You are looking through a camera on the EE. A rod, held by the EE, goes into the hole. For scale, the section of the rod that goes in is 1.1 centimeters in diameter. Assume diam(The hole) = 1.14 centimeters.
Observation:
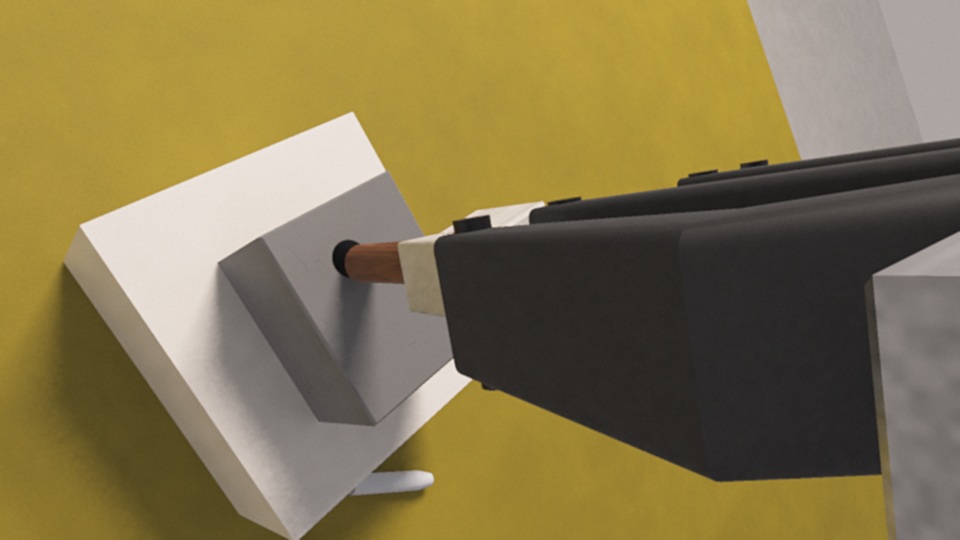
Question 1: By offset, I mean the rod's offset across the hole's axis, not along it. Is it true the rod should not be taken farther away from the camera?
Yes
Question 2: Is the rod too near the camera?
No
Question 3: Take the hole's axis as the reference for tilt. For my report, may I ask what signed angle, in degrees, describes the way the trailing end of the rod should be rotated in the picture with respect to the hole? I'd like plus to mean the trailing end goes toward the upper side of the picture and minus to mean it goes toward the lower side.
+8°
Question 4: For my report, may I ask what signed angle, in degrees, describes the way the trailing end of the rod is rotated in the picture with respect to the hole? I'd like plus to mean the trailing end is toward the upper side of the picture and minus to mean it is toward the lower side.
-8°
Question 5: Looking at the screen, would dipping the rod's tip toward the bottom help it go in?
Yes
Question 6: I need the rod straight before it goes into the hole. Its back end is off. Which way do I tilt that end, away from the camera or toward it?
Away from the camera.
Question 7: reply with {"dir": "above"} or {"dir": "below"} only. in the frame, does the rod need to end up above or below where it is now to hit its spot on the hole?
{"dir": "above"}
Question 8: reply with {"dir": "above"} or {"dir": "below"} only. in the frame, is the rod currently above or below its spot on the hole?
{"dir": "below"}
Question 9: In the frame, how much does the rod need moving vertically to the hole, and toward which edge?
2.3 mm, toward the top edge
